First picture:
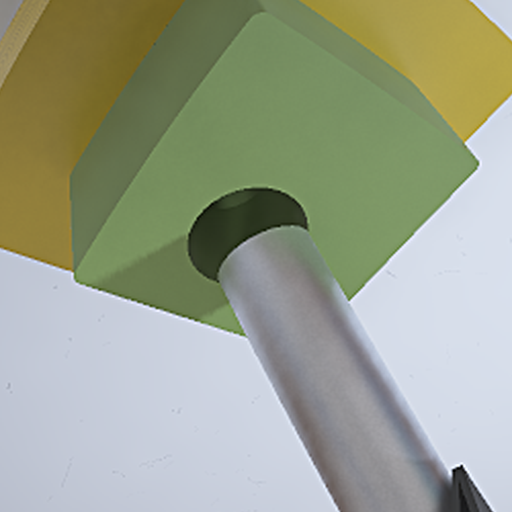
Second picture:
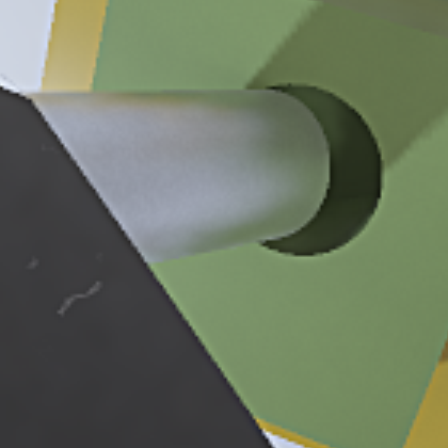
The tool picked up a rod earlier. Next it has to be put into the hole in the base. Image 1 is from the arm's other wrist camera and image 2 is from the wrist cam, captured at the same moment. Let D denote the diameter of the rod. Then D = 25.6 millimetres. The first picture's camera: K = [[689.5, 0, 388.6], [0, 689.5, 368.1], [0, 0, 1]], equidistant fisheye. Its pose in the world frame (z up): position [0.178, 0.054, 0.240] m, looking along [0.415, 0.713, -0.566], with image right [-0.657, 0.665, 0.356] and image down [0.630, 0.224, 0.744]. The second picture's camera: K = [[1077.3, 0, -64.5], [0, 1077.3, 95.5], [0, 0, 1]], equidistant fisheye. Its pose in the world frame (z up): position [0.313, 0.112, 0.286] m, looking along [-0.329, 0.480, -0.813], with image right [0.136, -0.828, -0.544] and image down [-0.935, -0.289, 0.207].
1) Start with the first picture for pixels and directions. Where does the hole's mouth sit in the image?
(248, 238)
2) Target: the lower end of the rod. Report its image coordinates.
(264, 259)
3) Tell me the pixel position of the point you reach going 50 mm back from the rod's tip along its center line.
(359, 431)
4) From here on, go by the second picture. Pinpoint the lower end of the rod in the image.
(265, 164)
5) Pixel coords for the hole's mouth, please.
(296, 171)
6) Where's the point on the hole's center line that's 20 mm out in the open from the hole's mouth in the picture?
(265, 206)
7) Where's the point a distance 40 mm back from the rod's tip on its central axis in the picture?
(114, 180)
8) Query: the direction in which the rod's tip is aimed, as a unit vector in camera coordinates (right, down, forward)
[0.77, -0.01, 0.64]
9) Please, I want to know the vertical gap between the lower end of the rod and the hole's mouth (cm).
0.45 cm
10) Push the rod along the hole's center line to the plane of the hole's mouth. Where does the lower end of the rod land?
(272, 157)
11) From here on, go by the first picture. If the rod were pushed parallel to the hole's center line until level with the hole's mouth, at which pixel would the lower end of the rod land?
(260, 247)
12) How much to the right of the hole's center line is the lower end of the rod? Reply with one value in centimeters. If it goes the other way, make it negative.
0.21
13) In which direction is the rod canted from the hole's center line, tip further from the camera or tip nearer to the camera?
Nearer
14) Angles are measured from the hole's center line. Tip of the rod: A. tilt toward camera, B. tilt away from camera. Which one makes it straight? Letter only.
B
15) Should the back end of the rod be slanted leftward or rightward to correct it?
It should be slanted leftward.
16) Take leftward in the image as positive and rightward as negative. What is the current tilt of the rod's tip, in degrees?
7.4°
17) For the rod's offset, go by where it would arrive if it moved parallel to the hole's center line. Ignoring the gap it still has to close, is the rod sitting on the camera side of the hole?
No
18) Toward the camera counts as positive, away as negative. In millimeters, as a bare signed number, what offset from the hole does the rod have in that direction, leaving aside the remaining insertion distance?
-4.4
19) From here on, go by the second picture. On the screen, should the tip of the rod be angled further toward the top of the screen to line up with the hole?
Yes
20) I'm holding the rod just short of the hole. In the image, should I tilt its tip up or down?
Up
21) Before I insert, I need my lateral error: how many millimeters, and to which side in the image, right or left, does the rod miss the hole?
4.5 mm, left
